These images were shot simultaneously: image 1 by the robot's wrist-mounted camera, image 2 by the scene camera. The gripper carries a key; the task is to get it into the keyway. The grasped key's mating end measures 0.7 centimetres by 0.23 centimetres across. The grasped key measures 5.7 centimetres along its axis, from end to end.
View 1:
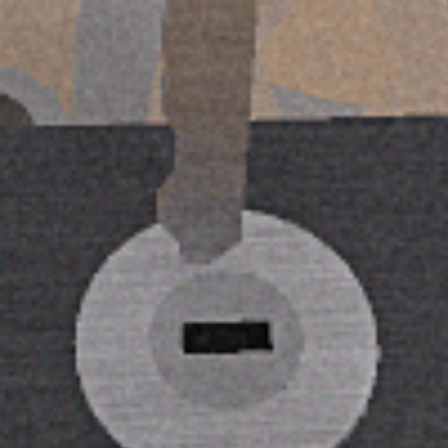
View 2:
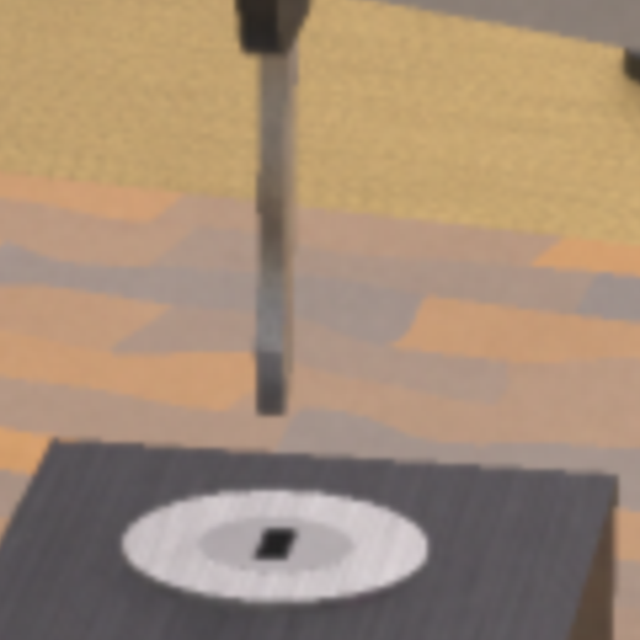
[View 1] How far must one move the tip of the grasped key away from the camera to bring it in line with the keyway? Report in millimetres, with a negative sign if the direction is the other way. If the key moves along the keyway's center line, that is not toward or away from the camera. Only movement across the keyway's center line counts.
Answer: 0.3

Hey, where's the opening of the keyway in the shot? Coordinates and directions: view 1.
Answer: [226, 337]

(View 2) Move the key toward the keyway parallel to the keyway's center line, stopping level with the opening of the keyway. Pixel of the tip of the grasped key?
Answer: [270, 557]

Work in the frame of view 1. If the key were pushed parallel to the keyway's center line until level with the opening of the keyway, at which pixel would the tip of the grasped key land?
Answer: [190, 339]

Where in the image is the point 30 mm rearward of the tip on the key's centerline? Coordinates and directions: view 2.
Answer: [277, 66]

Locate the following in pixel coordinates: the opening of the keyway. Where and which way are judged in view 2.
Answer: [275, 544]

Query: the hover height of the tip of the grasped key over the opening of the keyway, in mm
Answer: 13.1 mm

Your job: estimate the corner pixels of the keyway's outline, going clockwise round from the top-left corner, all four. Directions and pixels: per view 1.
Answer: [181, 324], [270, 320], [272, 351], [182, 355]

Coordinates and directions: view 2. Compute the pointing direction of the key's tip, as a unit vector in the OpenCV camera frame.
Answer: [-0.04, 0.94, 0.33]

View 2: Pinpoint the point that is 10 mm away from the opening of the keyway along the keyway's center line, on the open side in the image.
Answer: [277, 433]

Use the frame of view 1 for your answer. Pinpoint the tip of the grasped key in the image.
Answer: [193, 252]

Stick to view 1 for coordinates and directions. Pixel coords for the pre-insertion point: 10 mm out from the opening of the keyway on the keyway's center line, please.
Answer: [231, 272]

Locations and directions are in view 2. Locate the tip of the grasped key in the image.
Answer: [272, 411]
